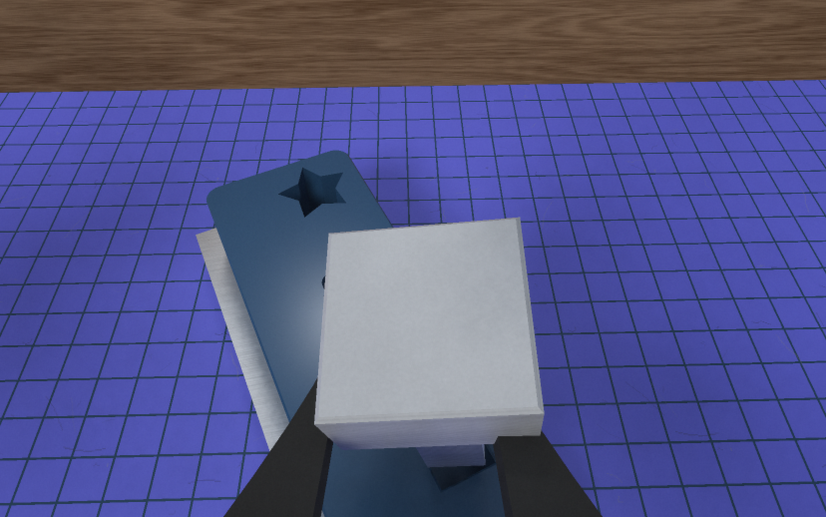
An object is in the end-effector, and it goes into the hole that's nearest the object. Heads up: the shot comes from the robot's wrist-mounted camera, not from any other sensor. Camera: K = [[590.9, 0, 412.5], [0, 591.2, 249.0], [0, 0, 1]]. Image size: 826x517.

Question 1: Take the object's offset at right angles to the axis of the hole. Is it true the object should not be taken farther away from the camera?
Yes

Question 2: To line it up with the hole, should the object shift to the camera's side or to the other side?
the camera's side

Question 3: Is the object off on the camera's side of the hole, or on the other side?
the other side

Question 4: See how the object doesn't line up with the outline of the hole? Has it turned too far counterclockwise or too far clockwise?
clockwise

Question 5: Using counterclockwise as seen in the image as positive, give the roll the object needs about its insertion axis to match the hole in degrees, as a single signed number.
26

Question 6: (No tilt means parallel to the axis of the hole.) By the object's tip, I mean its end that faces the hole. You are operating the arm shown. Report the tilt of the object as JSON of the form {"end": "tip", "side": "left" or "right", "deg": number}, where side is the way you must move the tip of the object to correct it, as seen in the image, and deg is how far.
{"end": "tip", "side": "left", "deg": 7}

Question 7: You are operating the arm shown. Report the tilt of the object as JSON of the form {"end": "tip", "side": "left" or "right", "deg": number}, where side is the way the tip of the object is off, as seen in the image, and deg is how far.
{"end": "tip", "side": "right", "deg": 7}

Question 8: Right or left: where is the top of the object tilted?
left

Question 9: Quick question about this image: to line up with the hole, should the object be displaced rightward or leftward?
It should be displaced leftward.

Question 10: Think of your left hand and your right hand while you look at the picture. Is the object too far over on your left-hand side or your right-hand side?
It's too far over on the right-hand side.

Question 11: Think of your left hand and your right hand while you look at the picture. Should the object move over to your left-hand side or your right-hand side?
It should move over to the left-hand side.

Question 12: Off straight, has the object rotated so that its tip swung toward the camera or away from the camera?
Away from the camera

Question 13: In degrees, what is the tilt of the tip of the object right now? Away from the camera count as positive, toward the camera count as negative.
+9°
